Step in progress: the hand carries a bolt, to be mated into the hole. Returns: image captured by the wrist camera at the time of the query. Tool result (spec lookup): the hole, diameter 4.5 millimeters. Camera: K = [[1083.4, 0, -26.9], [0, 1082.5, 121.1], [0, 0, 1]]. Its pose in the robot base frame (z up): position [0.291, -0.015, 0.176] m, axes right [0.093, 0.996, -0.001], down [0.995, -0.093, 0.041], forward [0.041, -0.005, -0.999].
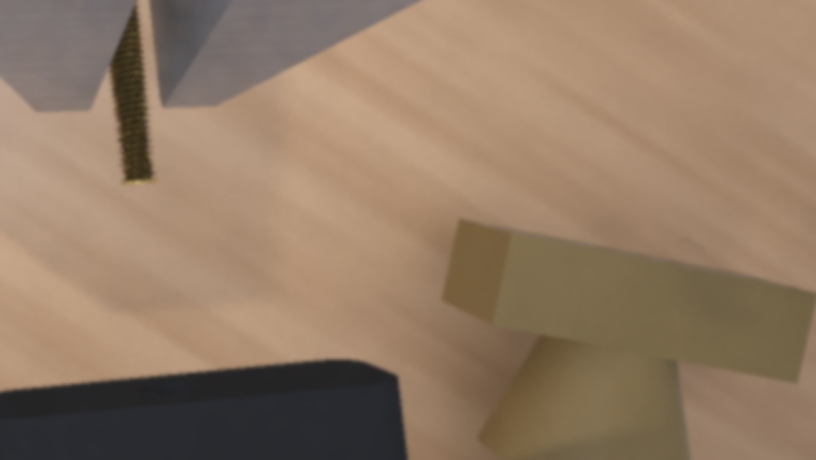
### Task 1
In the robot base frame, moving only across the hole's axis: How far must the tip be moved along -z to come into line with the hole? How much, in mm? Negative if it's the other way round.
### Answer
+4.5
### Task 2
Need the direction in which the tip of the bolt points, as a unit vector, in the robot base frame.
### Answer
[0.99, 0.01, 0.11]
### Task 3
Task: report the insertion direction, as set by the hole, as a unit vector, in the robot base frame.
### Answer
[0.99, 0.00, 0.11]
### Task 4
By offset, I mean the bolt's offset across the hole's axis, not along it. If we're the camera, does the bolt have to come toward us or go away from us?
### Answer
away from us
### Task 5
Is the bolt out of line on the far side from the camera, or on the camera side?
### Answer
On the camera side, 4.7 mm.
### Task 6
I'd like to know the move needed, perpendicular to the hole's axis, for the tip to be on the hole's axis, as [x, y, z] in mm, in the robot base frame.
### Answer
[0.5, 1.7, -4.5]
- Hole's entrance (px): [170, 387]
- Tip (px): [139, 183]
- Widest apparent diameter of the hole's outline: 43 px
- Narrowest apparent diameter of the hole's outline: 8 px
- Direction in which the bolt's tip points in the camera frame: [0.10, 0.99, -0.07]
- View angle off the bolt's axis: 90°
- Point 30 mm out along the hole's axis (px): [141, 106]
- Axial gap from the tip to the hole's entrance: 21.8 mm
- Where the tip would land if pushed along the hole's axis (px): [161, 397]
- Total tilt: 0°
